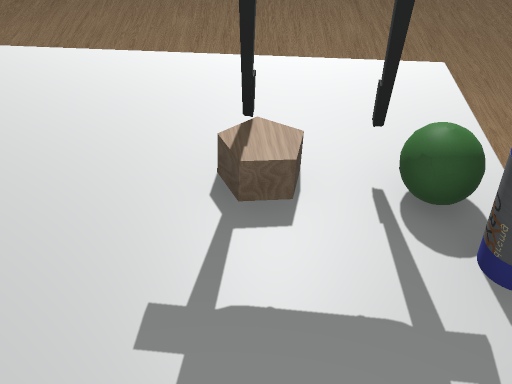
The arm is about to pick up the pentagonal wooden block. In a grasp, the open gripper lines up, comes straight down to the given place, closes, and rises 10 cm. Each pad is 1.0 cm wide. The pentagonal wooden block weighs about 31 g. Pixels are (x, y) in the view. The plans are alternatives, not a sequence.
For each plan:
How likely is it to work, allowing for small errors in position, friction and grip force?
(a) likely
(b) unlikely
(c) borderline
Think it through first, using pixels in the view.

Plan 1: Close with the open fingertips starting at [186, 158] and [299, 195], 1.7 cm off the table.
Way in: clear.
The fingers overlap it by 1.1 cm from their tips.
They meet a corner or a slope.
That's too steep for friction to hold.
Answer: b

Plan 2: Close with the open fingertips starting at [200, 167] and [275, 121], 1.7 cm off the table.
Way in: clear.
The fingers overlap it by 1.2 cm from their tips.
Width at the pads: 3.7 cm
Once gripped, the pads press on it about 20° from head-on.
Weight: about 31 g
Center of mass: [261, 159], 2.0 cm horizontally from the middle of where it's gripped
The pads can hold that.
Answer: a

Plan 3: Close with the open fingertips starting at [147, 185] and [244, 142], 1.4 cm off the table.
Way in: a finger hits the pentagonal wooden block at [250, 126].
Answer: b

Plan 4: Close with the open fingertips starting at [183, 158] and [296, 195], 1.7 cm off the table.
Way in: clear.
The fingers overlap it by 1.1 cm from their tips.
They only catch its edge, so the first finger pushes it aside.
Answer: b

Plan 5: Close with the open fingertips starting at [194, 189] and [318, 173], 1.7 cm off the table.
Way in: clear.
The fingers overlap it by 1.1 cm from their tips.
They only catch its edge, so the first finger pushes it aside.
Answer: b
